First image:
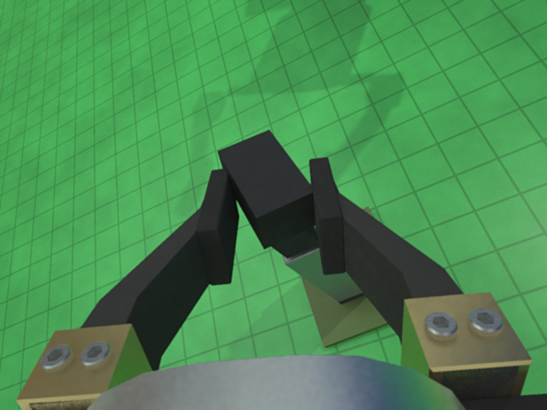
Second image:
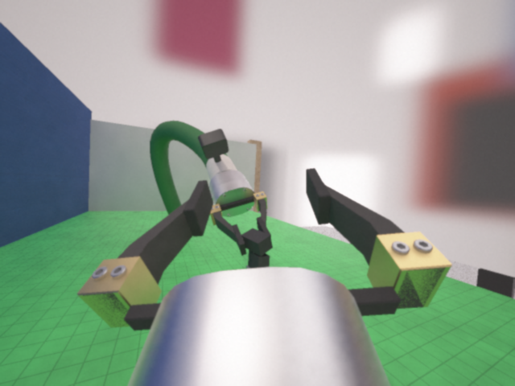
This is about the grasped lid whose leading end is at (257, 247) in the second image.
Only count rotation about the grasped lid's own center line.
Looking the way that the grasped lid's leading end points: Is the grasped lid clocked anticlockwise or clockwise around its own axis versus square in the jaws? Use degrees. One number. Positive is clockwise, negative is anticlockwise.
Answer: -23
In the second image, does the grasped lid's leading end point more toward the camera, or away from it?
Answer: away
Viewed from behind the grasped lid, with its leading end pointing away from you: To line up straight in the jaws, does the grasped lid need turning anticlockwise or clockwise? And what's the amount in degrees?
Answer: 23° clockwise
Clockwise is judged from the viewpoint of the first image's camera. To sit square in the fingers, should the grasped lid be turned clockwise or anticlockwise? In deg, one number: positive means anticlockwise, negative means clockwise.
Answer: -23
